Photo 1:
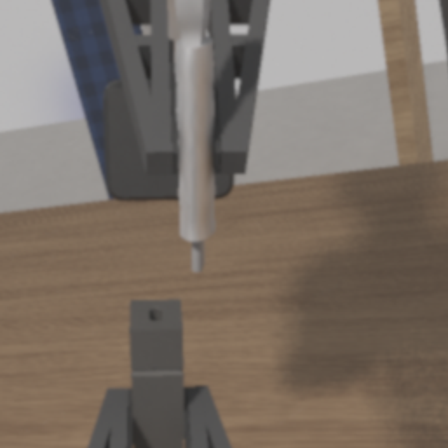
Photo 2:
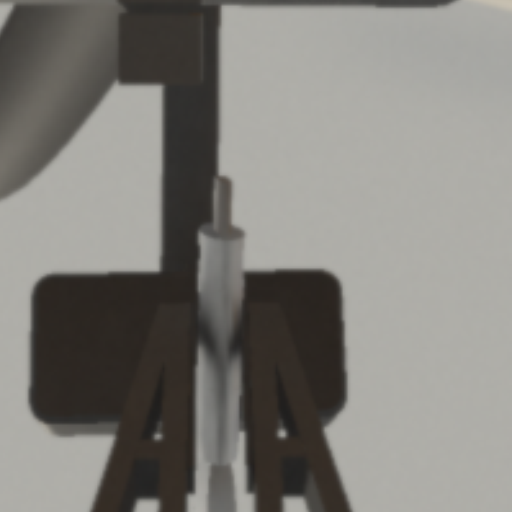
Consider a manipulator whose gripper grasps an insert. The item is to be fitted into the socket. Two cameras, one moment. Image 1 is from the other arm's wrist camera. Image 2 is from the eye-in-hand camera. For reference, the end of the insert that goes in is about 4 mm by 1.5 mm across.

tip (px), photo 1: (198, 266)
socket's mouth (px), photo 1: (155, 314)
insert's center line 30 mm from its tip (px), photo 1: (194, 59)
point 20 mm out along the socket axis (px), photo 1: (153, 195)
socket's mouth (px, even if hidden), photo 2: (162, 81)
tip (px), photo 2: (223, 179)
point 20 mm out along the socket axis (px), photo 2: (163, 269)
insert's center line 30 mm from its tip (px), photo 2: (217, 433)
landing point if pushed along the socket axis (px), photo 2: (223, 76)
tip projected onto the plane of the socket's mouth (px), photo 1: (198, 334)
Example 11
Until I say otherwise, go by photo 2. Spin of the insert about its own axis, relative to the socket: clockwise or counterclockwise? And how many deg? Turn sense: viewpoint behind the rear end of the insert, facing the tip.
Unclear from this view: somewhere between 28 degrees clockwise and 6 degrees counterclockwise. I'd look again from closer, or from another side.
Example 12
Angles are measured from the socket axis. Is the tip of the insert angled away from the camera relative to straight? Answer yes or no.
no
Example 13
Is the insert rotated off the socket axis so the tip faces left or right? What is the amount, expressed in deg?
right, 1 degree
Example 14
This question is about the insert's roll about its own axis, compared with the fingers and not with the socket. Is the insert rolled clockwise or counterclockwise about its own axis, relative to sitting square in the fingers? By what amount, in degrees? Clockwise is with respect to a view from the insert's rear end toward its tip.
Unclear from this view: probably between 16 degrees clockwise and 18 degrees counterclockwise. I'd look again from closer, or from another side.
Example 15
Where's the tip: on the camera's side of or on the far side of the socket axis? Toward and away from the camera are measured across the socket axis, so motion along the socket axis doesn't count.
far side
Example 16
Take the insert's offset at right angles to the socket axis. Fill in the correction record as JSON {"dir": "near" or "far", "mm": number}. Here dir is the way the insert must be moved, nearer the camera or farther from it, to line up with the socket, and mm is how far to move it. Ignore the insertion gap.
{"dir": "near", "mm": 7.1}
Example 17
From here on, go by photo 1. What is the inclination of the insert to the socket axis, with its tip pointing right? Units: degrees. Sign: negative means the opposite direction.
1
